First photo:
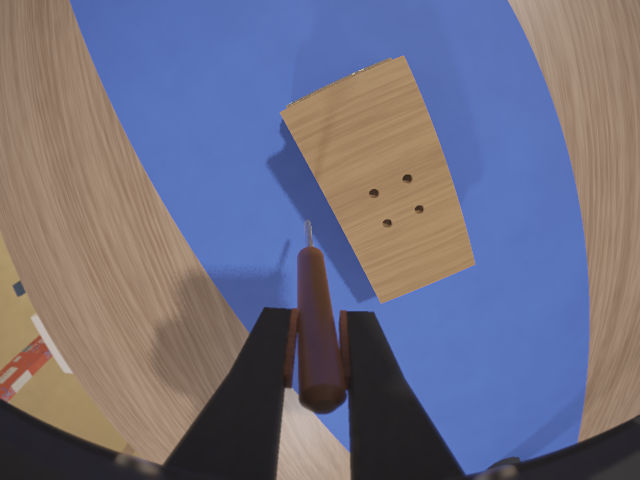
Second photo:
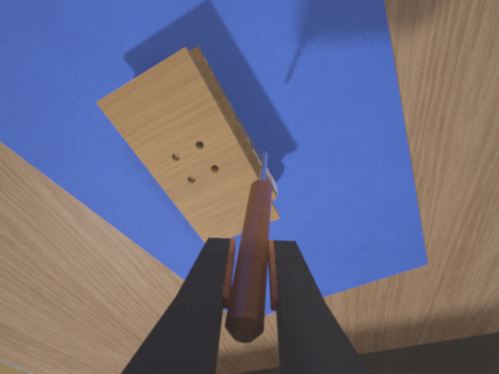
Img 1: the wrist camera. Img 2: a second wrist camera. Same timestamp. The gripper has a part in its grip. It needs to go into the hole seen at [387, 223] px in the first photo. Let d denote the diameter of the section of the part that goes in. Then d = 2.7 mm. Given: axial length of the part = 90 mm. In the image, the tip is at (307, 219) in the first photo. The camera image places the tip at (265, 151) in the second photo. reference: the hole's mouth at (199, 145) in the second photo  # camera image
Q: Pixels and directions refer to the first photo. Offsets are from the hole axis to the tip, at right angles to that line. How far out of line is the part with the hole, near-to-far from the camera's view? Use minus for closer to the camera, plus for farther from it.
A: -8.2 mm
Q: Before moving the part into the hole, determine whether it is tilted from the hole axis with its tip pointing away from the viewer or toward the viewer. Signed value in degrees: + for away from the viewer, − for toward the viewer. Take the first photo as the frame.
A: 3
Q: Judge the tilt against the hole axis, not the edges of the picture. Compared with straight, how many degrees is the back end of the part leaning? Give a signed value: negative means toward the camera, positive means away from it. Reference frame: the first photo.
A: -3°
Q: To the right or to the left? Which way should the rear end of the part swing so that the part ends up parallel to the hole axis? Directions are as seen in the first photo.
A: left
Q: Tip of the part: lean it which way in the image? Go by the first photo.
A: Right
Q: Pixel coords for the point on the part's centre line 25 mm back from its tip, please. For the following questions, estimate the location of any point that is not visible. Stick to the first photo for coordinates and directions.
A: (309, 245)
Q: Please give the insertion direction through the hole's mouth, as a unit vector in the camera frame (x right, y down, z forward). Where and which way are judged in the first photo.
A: [0.02, -0.48, 0.88]
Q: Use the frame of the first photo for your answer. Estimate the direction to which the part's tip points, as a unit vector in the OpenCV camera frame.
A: [-0.07, -0.42, 0.91]
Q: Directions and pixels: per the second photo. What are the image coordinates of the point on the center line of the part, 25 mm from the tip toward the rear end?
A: (262, 176)
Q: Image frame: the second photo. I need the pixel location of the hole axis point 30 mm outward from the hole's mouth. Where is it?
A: (184, 170)
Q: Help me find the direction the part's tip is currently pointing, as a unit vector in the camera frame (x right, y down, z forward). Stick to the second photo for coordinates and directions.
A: [0.10, -0.54, 0.83]
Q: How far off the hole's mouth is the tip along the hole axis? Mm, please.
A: 1.7 mm
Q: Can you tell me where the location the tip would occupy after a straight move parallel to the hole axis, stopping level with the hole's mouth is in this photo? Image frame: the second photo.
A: (265, 149)
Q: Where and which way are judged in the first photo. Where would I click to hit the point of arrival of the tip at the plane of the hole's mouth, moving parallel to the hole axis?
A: (307, 217)
